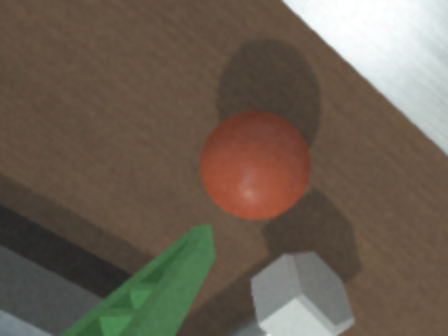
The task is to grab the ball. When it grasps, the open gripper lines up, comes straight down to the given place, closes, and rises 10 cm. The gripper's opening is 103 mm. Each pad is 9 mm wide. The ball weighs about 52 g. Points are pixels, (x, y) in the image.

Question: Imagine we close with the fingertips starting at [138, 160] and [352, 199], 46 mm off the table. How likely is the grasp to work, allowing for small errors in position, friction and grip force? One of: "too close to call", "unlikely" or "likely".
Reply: unlikely
